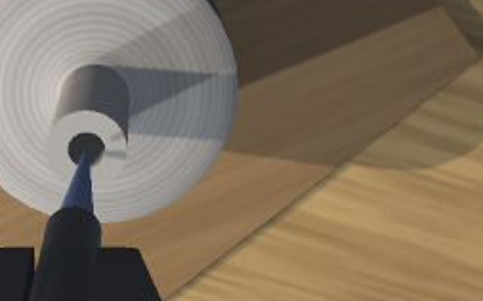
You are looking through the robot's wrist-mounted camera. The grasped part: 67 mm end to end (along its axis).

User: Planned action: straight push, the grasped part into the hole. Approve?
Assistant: Yes. It's lined up and straight, so push it straight in.
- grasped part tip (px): [85, 155]
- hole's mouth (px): [86, 150]
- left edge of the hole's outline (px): [67, 147]
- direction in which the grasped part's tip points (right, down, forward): [0.00, -0.31, 0.95]
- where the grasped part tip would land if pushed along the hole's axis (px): [86, 150]
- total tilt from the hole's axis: 0 degrees
